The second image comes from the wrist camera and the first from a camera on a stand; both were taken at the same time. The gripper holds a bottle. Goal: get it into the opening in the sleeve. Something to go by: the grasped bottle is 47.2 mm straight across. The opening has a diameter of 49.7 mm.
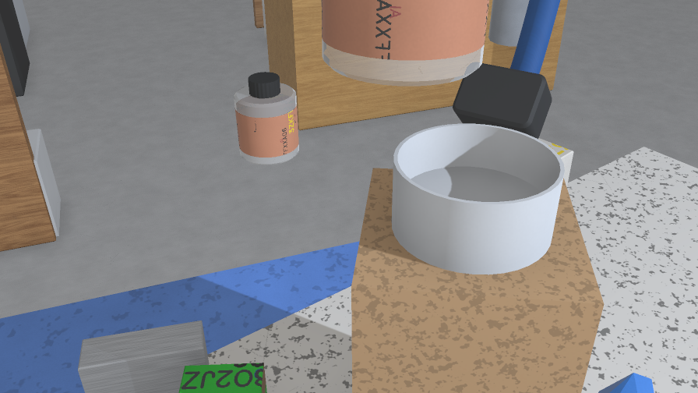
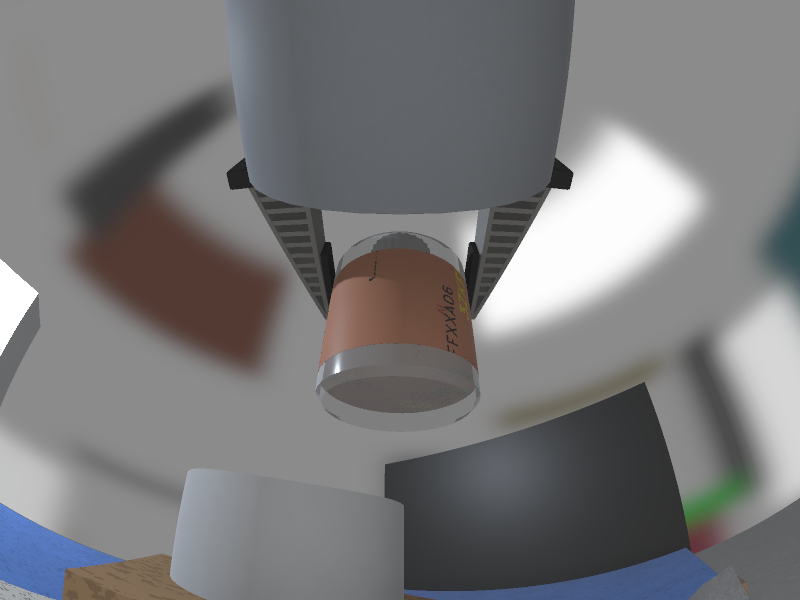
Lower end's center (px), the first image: (401, 62)
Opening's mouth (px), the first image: (477, 159)
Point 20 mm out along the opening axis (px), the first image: (483, 99)
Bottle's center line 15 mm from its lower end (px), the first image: (404, 11)
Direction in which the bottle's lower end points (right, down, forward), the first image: [-0.01, 0.88, 0.47]
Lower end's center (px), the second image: (397, 409)
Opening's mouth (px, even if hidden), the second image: (294, 500)
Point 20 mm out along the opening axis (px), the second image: (303, 426)
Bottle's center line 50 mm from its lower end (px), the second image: (400, 279)
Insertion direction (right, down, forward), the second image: [0.00, 0.73, -0.68]
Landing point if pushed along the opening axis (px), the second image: (397, 509)
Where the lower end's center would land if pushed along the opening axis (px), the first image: (398, 148)

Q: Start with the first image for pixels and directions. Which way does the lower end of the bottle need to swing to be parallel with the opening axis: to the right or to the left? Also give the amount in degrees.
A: Right, 1°

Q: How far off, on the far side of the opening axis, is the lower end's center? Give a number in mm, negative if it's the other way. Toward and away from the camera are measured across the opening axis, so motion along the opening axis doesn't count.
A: +4.2

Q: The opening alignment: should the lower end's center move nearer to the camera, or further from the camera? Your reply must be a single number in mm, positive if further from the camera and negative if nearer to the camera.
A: -4.2

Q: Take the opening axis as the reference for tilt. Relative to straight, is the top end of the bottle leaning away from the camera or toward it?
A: It leans 3 degrees away from the camera.

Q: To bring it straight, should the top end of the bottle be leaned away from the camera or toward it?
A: Lean it 3 degrees toward the camera.
